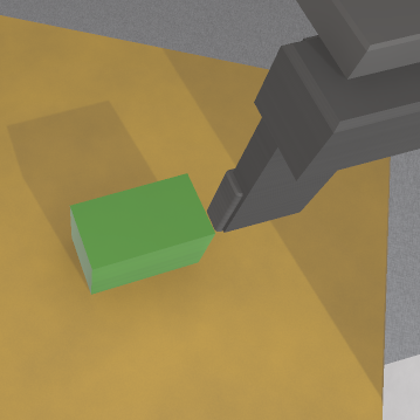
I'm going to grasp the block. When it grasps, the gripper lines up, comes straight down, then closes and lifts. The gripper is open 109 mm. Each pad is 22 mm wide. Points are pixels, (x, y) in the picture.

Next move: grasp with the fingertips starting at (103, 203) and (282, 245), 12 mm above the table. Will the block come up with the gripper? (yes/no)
no
